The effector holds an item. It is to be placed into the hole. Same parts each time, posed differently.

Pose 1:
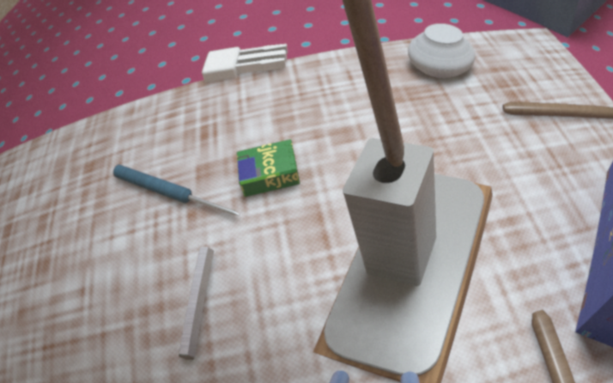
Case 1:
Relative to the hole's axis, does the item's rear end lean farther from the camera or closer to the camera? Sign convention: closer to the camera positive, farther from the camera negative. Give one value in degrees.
2.1
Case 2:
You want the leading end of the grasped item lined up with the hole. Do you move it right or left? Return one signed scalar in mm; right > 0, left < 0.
-3
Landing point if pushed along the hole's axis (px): (397, 161)

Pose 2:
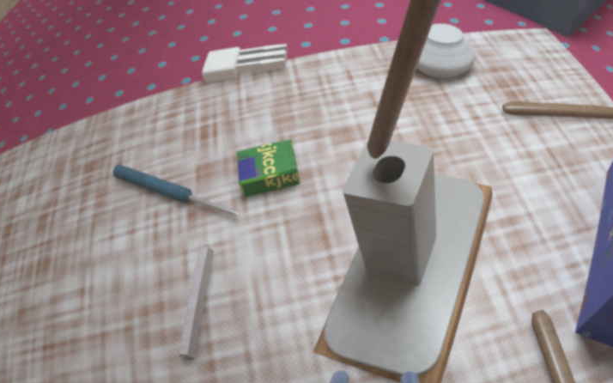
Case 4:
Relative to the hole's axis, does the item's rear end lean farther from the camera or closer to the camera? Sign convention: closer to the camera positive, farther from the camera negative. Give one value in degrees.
9.2
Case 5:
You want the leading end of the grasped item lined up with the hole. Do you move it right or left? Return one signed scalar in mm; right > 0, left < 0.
3
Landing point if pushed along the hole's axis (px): (378, 166)
